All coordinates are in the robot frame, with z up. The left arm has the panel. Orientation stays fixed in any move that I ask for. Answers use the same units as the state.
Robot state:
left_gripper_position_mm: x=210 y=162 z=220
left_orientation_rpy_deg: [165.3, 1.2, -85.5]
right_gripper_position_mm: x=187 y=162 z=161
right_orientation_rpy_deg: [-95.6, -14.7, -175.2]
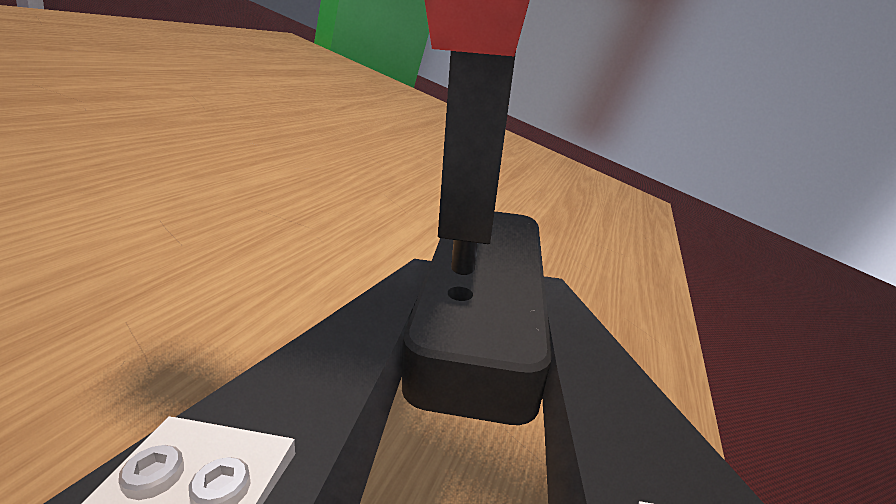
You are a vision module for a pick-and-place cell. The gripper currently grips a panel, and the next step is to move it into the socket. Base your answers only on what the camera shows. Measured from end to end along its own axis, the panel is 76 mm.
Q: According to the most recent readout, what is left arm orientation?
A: [165.3, 1.2, -85.5]
